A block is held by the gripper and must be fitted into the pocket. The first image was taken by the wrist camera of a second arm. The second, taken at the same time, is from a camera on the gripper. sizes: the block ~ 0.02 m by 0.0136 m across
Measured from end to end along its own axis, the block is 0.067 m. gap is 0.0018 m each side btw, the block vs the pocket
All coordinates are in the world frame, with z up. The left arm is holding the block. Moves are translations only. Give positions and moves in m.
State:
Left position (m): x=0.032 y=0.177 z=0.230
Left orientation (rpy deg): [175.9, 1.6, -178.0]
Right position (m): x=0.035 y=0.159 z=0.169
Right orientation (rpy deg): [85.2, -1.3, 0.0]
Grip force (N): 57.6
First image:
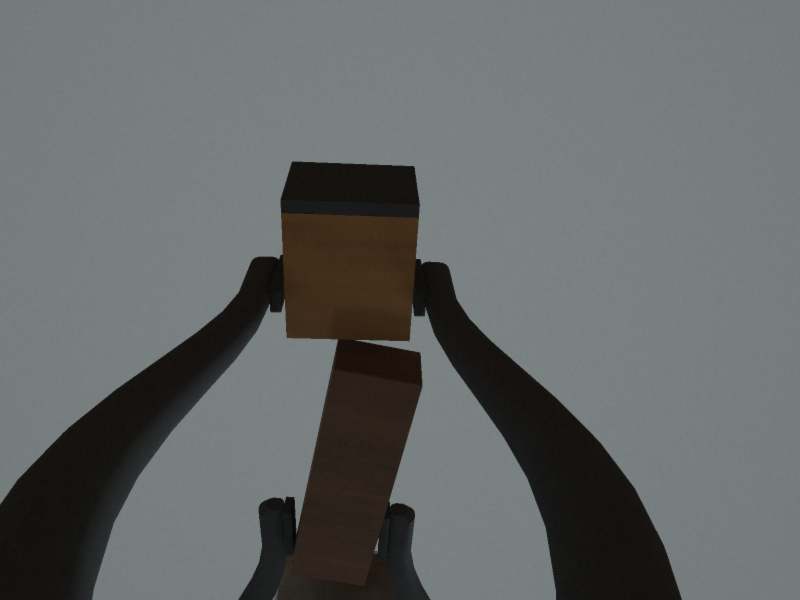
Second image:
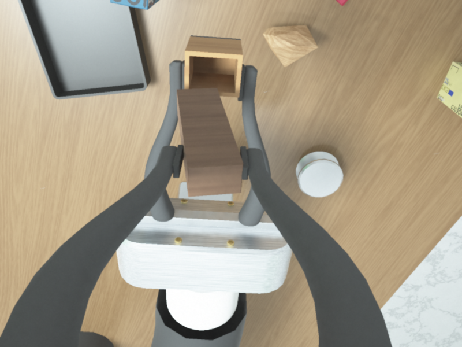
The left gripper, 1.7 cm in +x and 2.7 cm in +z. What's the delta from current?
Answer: x=0.017 y=0.000 z=0.027
